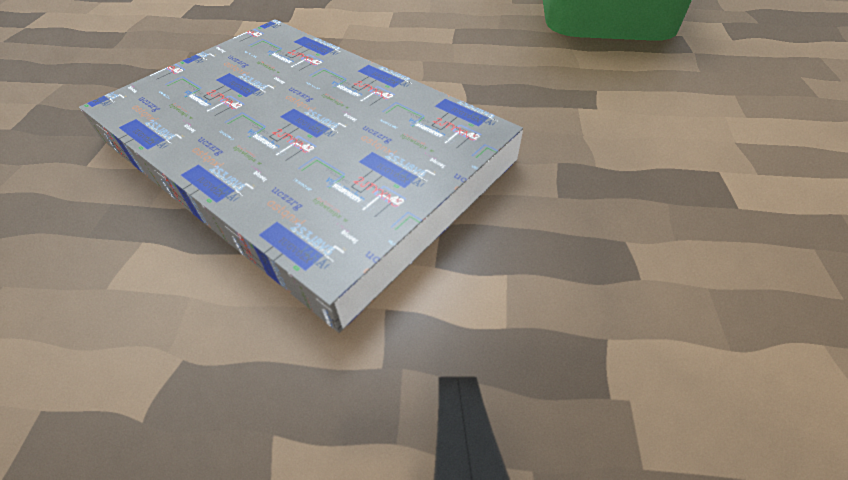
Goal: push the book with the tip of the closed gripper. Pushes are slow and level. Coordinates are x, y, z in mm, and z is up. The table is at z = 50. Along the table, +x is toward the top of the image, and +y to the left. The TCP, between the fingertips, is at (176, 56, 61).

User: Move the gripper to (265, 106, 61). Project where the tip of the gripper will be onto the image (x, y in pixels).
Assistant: (338, 195)

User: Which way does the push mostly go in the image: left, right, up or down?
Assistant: up

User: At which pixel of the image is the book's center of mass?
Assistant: (298, 133)

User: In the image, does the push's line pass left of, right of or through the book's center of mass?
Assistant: Through it

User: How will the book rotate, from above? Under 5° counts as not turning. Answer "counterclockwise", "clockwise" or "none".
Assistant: none
